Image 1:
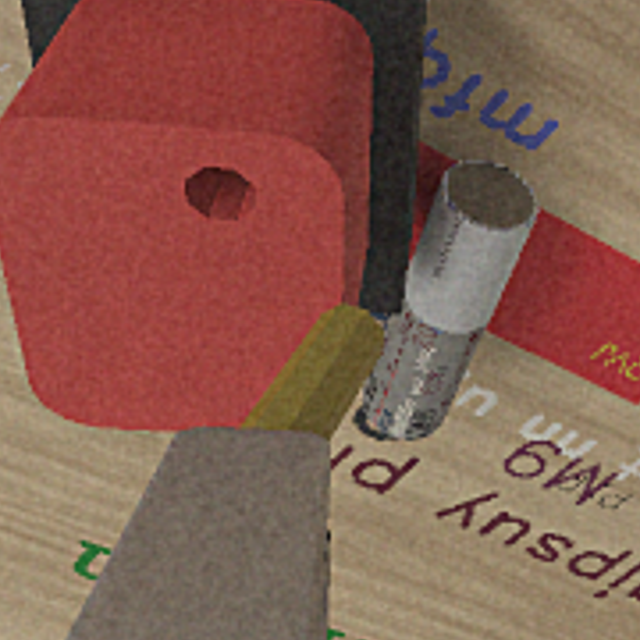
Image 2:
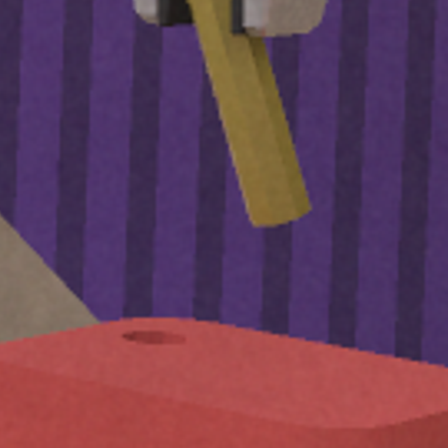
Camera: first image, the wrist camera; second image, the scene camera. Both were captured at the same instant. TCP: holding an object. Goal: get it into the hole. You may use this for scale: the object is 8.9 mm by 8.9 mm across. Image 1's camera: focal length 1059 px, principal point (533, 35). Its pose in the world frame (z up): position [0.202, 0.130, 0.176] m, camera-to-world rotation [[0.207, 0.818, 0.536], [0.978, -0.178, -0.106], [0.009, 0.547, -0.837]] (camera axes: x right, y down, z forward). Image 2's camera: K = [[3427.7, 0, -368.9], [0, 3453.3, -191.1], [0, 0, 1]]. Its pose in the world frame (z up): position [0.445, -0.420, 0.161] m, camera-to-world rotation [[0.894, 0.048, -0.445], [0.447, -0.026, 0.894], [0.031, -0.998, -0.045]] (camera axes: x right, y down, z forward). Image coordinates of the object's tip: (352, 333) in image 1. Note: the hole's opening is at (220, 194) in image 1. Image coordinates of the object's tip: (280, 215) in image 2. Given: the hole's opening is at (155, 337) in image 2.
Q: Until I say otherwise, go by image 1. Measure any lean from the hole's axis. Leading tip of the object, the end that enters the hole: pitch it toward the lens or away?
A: Toward the lens
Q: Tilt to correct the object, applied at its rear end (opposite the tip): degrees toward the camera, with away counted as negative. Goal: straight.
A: -7.2°
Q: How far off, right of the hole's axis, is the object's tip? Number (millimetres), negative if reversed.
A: 21.9
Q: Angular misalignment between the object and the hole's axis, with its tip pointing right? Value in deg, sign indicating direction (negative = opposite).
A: 17.6
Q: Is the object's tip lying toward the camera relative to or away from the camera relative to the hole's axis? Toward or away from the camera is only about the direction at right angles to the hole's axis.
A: Away
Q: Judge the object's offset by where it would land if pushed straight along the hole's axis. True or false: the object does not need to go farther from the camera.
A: True
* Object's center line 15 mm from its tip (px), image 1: (302, 409)
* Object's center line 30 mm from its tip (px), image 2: (227, 26)
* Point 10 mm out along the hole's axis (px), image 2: (157, 270)
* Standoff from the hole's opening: 17.2 mm
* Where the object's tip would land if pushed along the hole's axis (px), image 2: (275, 329)
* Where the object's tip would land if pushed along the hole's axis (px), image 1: (367, 241)
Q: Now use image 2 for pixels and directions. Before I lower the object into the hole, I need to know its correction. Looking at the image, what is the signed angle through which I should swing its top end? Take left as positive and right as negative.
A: -17.5°
